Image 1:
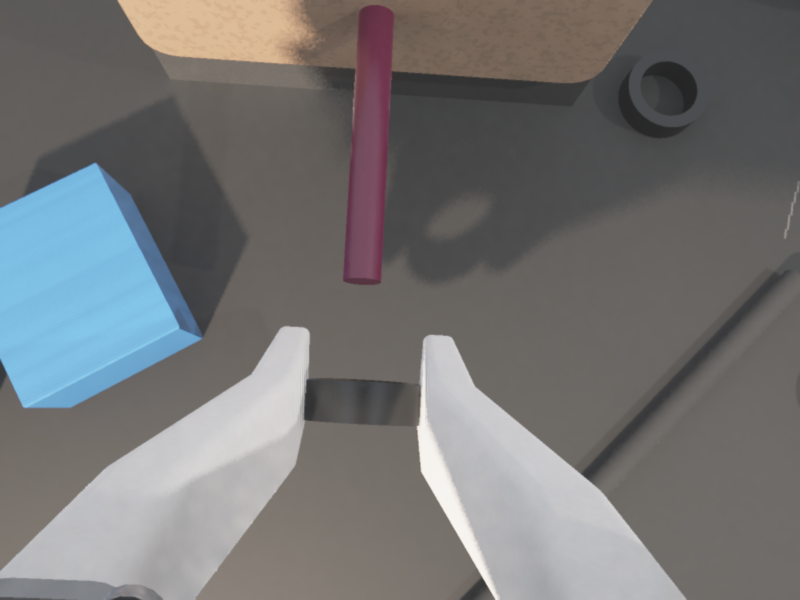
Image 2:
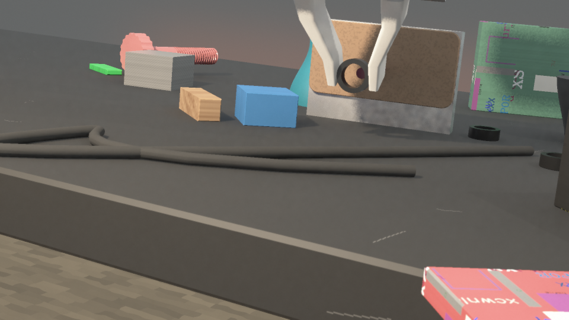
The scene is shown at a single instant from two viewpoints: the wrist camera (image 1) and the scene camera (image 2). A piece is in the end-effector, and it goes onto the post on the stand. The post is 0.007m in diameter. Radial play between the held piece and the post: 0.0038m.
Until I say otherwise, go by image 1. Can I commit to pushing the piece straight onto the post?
Yes. It's lined up and straight, so push it straight on.
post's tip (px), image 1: [362, 281]
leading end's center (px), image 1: [364, 381]
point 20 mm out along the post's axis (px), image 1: [355, 391]
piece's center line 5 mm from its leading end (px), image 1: [362, 410]
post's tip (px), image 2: [361, 73]
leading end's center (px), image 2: [356, 75]
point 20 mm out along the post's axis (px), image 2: [353, 75]
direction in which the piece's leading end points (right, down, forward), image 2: [0.35, -0.15, 0.92]
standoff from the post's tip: 18.2 mm
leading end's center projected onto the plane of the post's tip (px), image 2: [363, 73]
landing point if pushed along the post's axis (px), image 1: [369, 281]

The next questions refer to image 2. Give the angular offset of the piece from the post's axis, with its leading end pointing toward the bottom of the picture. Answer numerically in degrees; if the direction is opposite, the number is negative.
0

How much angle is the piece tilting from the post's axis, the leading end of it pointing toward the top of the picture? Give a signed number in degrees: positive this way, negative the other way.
0

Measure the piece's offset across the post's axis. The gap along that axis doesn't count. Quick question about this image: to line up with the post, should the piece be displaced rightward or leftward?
It should be displaced leftward.

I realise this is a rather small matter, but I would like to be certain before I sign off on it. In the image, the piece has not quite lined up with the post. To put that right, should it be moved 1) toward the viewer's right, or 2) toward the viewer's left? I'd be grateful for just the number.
2
